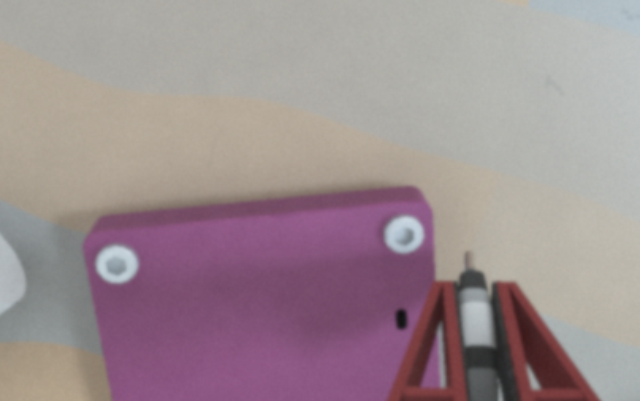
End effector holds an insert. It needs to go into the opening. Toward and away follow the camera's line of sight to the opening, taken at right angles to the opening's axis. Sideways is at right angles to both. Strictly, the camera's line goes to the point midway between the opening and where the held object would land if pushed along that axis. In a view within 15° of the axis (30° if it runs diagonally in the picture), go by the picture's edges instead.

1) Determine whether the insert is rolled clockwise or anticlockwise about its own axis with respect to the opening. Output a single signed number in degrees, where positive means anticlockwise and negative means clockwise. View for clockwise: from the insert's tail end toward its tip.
-2
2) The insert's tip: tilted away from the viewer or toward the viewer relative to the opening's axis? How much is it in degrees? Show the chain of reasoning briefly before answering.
Tip at (468, 257)
20 mm back along its center line: (476, 353)
If it were straight, that would be at (498, 307)
The difference has a component of 40.9 px away from the viewer
At about 5.61 px/mm, that's 40.9 / 5.61 = 7.3 mm
Its tail end leans asin(7.3 / 20) = 21° that way, so its tip points toward the viewer
Answer: 21 degrees toward
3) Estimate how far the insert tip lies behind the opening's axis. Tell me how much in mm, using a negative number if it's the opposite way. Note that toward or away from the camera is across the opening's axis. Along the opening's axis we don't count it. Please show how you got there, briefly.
Tip at (468, 257), opening at (401, 319)
Gap along the axis ≈ 1.2 mm
Pushed straight in, it lands at (467, 254)
Its miss has a component of 32.9 px toward the viewer
Scale that way ≈ 5.03 px/mm
Offset = 32.9 / 5.03 = 6.5 mm
Answer: -6.5
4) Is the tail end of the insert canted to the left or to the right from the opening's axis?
left
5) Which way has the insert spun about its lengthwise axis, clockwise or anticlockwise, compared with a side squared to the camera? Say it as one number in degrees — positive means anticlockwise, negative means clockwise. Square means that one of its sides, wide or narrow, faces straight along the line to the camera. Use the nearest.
-7
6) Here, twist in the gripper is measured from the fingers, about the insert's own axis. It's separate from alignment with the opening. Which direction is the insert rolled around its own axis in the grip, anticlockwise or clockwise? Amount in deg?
0 degrees
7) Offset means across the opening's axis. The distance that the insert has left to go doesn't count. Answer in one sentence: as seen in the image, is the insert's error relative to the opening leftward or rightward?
Its error is rightward.
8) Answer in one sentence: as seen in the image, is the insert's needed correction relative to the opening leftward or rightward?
Its needed correction is leftward.
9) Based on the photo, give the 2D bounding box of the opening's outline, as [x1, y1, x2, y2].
[395, 308, 407, 330]
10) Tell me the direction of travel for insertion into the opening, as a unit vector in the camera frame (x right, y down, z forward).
[-0.12, -0.31, 0.94]
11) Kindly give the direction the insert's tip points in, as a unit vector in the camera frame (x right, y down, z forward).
[0.02, -0.71, 0.71]
